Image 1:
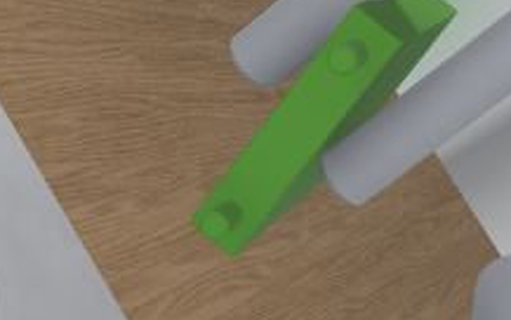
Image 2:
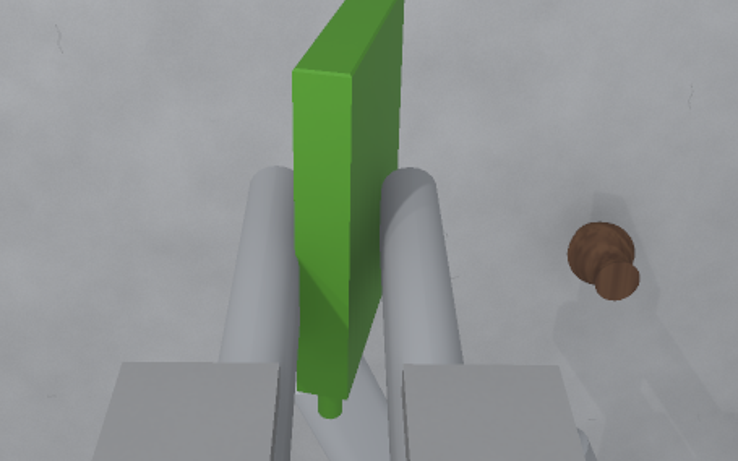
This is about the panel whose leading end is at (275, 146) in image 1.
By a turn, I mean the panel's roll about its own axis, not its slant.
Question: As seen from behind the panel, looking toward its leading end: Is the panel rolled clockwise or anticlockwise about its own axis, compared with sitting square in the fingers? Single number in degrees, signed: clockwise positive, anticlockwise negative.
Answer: 13

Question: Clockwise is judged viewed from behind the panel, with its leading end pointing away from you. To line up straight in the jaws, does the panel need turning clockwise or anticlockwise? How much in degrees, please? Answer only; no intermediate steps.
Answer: Anticlockwise, 13 deg

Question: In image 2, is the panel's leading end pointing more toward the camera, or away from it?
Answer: Away

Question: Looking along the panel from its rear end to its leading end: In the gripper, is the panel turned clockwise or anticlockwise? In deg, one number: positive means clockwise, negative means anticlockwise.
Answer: 13

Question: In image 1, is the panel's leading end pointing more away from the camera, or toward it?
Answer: Toward
